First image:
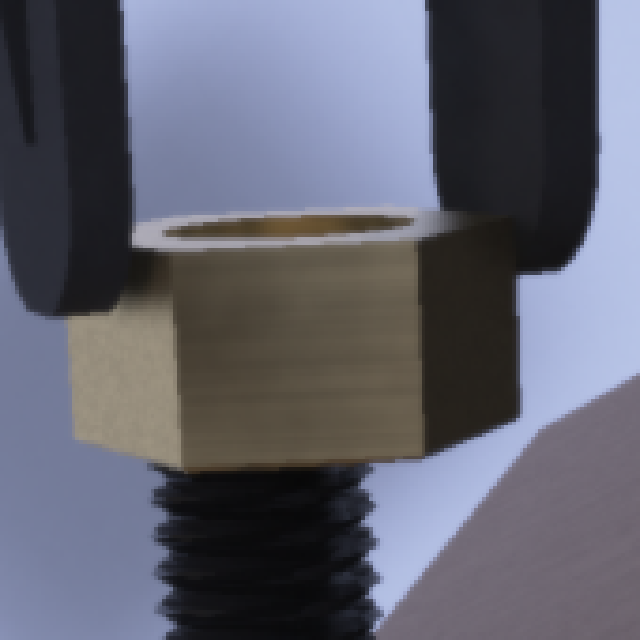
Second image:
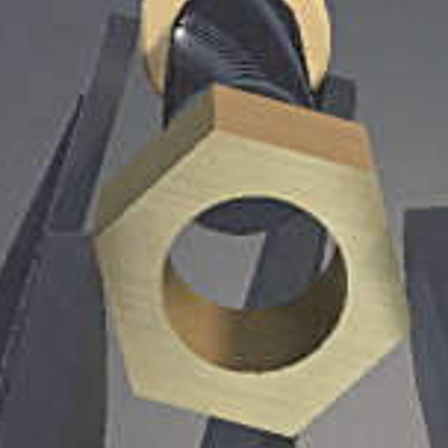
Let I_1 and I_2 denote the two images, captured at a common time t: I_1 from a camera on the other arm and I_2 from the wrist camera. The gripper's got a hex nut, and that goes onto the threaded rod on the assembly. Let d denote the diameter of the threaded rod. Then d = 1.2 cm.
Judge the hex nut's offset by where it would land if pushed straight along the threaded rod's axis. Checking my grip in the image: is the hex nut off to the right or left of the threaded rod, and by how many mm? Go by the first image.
Right, 2 mm
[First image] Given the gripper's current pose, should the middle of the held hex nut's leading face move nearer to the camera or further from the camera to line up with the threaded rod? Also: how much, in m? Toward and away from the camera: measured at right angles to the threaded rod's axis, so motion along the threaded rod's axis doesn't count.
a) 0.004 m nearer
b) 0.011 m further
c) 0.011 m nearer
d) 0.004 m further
d
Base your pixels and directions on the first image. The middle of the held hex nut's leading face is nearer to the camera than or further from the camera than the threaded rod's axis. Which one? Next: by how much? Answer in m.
0.004 m nearer
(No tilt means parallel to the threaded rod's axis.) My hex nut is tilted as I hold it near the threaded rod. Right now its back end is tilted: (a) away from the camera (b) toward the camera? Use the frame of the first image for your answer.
b
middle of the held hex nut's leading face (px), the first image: [297, 432]
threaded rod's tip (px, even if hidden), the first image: [258, 435]
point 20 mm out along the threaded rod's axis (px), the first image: [232, 41]
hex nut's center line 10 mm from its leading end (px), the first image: [288, 230]
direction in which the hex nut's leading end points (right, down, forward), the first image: [0.05, 0.98, 0.19]
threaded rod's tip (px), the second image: [241, 159]
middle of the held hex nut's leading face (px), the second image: [250, 227]
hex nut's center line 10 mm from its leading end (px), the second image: [254, 284]
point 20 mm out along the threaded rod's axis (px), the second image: [247, 256]
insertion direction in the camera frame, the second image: [-0.02, -0.12, 0.99]
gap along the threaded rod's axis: 0.001 m
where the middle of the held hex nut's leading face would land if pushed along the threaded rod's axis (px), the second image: [250, 224]
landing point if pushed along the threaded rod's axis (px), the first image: [298, 444]
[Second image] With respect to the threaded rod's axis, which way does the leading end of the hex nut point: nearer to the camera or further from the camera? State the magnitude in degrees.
3° nearer
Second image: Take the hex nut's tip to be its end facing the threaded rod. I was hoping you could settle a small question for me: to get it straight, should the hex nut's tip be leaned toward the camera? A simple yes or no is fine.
No
